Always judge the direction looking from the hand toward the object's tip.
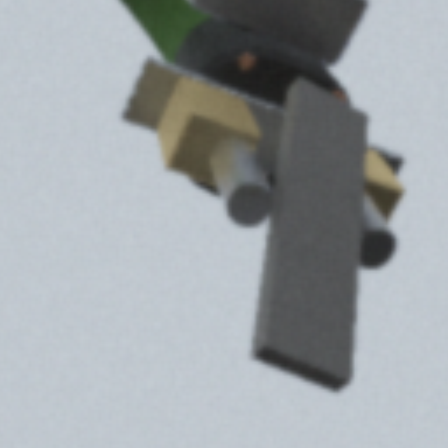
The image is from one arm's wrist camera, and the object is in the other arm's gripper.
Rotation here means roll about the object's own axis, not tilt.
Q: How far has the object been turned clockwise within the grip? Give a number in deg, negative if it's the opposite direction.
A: -5
